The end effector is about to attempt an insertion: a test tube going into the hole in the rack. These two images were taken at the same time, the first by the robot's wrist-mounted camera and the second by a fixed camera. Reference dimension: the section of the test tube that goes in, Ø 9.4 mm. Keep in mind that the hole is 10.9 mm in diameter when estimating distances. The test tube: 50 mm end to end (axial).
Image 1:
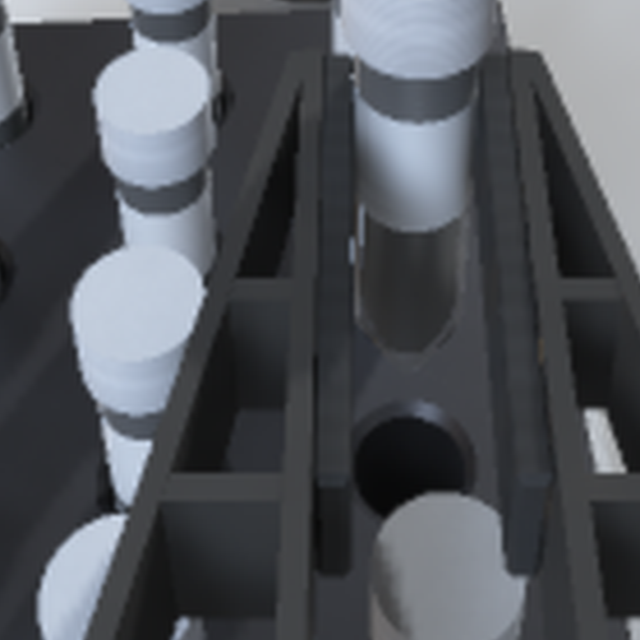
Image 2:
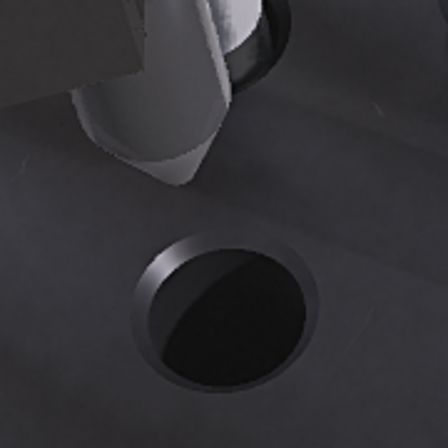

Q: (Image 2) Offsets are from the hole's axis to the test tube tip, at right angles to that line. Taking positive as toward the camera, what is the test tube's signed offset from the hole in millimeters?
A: -0.7 mm
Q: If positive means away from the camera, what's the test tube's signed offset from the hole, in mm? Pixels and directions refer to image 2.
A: +0.7 mm
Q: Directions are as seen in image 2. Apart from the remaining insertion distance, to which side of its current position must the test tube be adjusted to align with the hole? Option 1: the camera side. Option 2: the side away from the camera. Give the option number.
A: 1
